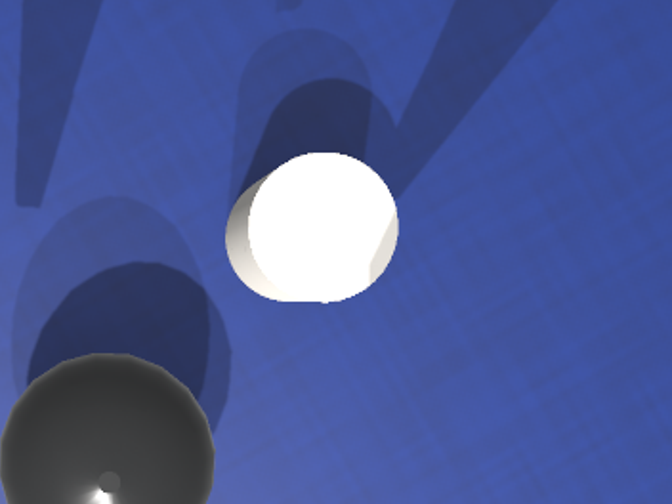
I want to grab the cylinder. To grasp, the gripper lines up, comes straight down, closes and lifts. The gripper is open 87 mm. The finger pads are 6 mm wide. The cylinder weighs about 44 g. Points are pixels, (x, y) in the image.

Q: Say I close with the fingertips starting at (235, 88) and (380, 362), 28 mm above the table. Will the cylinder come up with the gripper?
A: Yes.
